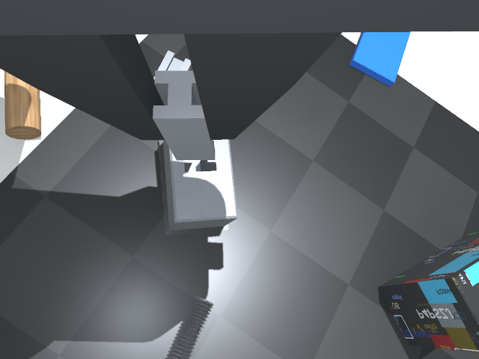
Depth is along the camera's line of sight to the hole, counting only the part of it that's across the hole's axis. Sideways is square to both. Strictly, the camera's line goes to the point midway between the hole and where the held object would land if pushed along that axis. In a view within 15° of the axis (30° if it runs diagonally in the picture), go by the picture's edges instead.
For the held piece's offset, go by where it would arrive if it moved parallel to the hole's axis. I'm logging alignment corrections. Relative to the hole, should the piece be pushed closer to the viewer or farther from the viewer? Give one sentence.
It should be pushed farther from the viewer.
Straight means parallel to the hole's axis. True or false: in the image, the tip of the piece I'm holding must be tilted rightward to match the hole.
False
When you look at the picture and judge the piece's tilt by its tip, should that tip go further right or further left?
The tip should go further left.
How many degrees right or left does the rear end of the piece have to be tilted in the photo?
13.1° right.
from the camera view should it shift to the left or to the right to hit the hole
to the right
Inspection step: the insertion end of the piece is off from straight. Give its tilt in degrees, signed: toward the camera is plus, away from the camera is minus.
-6.8°
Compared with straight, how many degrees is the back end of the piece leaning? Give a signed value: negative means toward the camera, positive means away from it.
-6.8°
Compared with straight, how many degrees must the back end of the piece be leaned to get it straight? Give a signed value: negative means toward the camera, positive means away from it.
+6.8°
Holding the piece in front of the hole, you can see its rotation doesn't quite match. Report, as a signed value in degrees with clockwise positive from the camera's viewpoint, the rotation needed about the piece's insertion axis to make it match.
-5.9 degrees
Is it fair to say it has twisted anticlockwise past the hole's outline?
No
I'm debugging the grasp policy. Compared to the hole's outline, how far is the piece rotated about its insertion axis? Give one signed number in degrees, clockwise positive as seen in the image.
5.9°
